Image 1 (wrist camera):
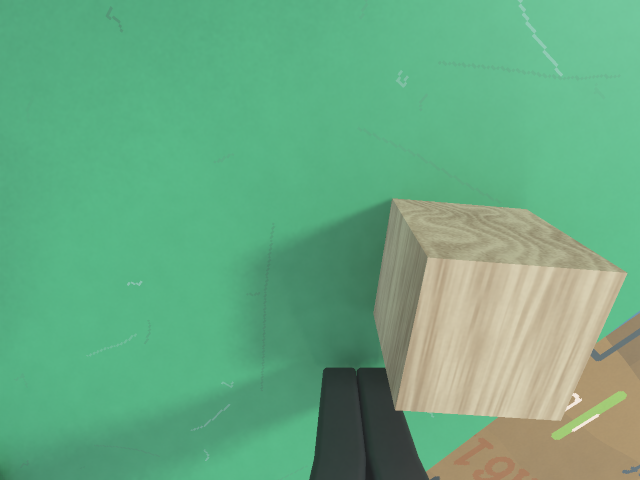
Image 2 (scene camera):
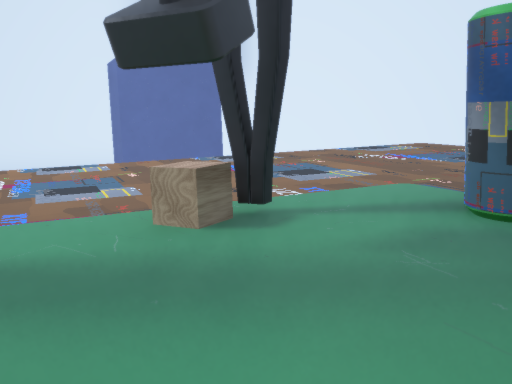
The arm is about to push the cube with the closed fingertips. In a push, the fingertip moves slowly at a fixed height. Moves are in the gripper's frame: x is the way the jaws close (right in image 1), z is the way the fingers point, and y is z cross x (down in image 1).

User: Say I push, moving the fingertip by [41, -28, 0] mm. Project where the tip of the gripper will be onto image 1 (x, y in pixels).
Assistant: [525, 298]

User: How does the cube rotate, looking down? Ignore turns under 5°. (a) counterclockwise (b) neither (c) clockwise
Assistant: a
